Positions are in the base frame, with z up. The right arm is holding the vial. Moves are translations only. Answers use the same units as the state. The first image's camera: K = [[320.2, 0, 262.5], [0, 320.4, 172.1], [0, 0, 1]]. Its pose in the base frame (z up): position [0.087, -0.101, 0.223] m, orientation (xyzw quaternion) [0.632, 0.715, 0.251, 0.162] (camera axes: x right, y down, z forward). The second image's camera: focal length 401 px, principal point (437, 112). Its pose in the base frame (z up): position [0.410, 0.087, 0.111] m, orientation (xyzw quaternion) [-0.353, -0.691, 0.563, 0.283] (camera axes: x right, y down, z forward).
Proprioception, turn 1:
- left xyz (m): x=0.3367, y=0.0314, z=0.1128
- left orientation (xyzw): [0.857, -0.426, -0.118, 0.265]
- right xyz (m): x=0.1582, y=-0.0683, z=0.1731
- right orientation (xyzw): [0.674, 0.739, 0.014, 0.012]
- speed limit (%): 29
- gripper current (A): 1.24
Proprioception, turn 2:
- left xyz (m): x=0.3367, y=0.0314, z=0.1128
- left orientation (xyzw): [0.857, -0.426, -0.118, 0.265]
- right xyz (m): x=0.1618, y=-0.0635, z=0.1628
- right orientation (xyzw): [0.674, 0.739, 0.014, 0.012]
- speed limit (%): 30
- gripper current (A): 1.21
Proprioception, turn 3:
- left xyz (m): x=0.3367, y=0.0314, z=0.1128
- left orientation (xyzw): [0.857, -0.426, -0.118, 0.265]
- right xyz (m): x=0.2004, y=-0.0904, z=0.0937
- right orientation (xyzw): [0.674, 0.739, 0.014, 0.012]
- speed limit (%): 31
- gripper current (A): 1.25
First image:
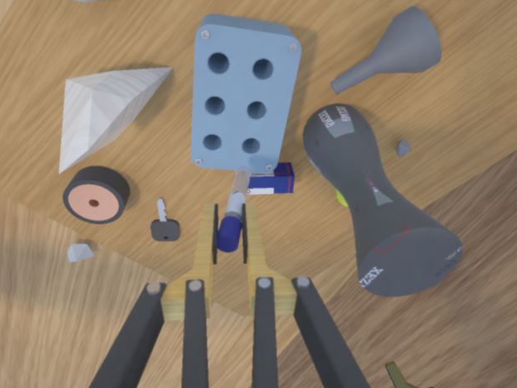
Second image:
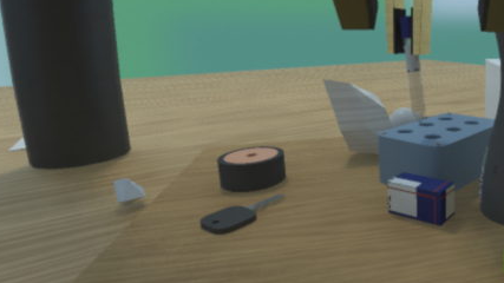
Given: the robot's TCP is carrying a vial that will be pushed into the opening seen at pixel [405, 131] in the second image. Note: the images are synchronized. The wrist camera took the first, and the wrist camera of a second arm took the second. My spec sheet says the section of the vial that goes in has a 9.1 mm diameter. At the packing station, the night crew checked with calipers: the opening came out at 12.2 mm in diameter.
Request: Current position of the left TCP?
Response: x=0.3367, y=0.0314, z=0.1128
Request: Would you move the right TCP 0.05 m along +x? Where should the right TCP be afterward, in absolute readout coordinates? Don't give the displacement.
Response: x=0.2504, y=-0.0904, z=0.0937
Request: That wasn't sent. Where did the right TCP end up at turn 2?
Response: x=0.1618, y=-0.0635, z=0.1628
